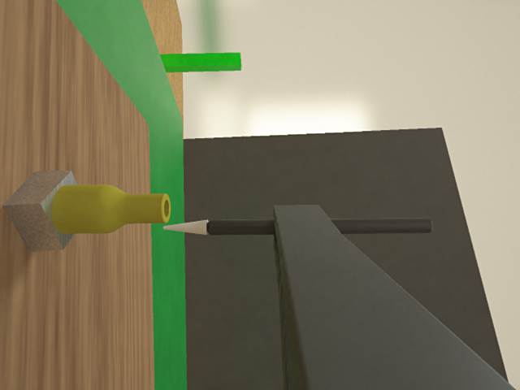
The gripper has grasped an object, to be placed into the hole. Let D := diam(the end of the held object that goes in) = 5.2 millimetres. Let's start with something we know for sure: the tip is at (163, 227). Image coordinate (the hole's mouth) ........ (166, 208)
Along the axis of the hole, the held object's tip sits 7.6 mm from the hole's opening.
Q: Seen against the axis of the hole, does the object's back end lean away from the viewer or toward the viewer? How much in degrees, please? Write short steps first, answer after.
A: If it were straight, the object would be seen about 73° from end-on
It's seen about 73° from end-on
Its back end leans 73 - 73 = 0°
=> 0 degrees
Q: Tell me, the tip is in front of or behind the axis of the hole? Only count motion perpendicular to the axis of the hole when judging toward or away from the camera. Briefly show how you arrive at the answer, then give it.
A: Tip at (163, 227), hole at (166, 208)
Gap along the axis ≈ 7.6 mm
Pushed straight in, it lands at (141, 227)
Its miss has a component of 24.2 px toward the viewer
Scale that way ≈ 0.82 px/mm
Offset = 24.2 / 0.82 = 29.5 mm
=> In front
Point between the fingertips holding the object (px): (295, 224)
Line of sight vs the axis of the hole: 74 degrees
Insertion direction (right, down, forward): [-1.00, 0.01, -0.01]
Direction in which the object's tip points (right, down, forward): [-1.00, 0.01, -0.01]
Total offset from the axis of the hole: 30.4 mm
